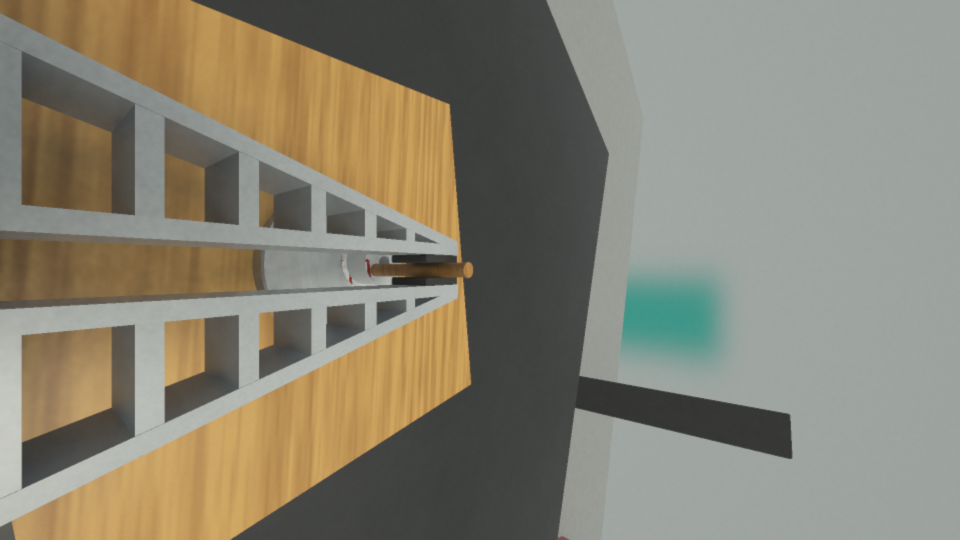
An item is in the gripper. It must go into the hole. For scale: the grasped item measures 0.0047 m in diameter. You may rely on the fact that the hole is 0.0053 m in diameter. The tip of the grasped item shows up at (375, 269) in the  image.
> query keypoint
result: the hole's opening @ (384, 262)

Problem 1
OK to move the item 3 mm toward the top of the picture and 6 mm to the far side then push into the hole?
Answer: Yes. It's already straight, so go ahead.
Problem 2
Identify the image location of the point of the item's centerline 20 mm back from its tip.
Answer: (412, 269)
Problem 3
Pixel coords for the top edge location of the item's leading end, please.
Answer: (375, 263)
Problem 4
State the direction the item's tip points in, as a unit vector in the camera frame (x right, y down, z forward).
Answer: [-0.81, 0.00, 0.58]
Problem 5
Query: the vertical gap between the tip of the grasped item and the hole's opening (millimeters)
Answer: 1
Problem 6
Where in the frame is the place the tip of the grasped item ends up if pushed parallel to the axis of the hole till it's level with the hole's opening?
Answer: (373, 269)
